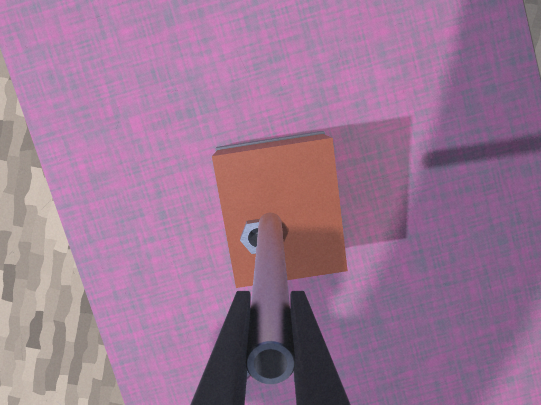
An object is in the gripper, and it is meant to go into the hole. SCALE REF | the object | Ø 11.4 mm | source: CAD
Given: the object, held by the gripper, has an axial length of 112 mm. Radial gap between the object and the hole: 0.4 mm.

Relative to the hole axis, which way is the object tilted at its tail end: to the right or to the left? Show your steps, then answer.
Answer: Tip at [270, 223]
50 mm back along its center line: [270, 261]
If it were straight, that would be at [274, 260]
The difference has a component of 4.0 px to the left
At about 2.66 px/mm, that's 4.0 / 2.66 = 1.5 mm
Its tail end leans asin(1.5 / 50) = 2° that way, so its tip points to the right
Answer: left
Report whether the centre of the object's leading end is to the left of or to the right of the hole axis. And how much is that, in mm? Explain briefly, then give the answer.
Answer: Tip at [270, 223], hole at [258, 237]
Gap along the axis ≈ 41.1 mm
Pushed straight in, it lands at [268, 204]
Its miss has a component of 11.5 px to the right
Scale that way ≈ 1.67 px/mm
Offset = 11.5 / 1.67 = 6.9 mm
Answer: right, 6.9 mm
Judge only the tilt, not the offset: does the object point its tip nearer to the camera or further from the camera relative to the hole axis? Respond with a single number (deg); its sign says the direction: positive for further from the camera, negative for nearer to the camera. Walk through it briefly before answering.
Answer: Tip at [270, 223]
50 mm back along its center line: [270, 261]
If it were straight, that would be at [274, 260]
The difference has a component of 0.8 px further from the camera
At about 2.49 px/mm, that's 0.8 / 2.49 = 0.3 mm
Its tail end leans asin(0.3 / 50) = 0° that way
Answer: 0
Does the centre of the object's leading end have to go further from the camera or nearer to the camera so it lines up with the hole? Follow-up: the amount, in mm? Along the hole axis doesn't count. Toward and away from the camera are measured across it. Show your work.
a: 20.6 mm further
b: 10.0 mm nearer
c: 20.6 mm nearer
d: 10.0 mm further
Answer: Tip at [270, 223], hole at [258, 237]
Gap along the axis ≈ 41.1 mm
Pushed straight in, it lands at [268, 204]
Its miss has a component of 33.0 px nearer to the camera
Scale that way ≈ 1.6 px/mm
Offset = 33.0 / 1.6 = 20.6 mm
Answer: a
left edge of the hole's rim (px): [248, 238]
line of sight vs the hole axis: 18°
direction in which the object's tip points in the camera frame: [0.00, -0.24, 0.97]
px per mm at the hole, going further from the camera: 1.6
